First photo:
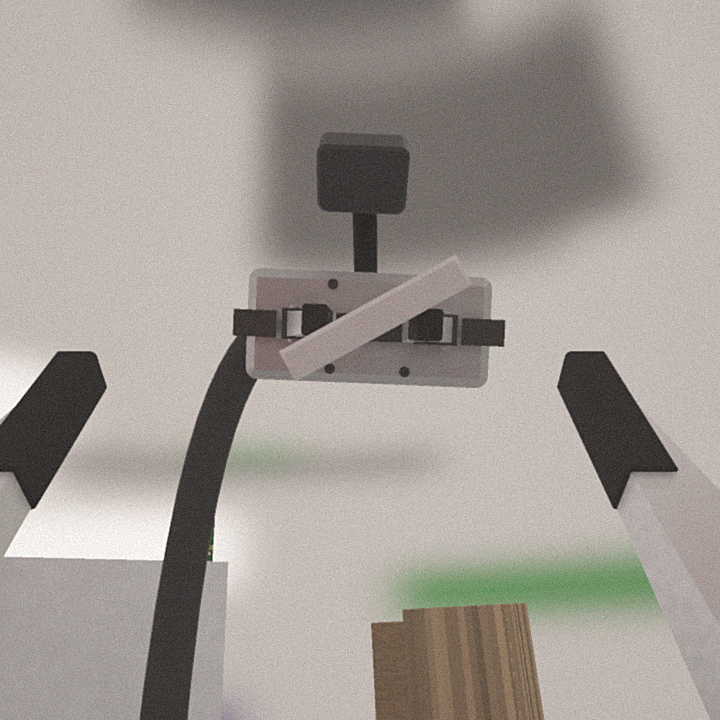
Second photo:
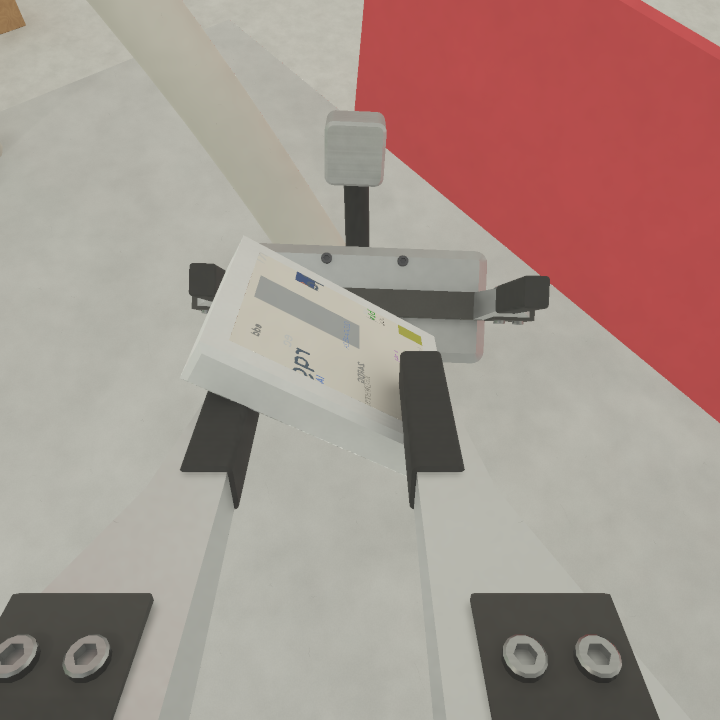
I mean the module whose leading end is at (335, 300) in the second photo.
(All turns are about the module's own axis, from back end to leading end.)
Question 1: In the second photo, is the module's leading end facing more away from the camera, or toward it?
Away

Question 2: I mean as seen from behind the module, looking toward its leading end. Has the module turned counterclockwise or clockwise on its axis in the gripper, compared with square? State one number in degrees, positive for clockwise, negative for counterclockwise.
31

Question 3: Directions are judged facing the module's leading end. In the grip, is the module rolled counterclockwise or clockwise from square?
Counterclockwise
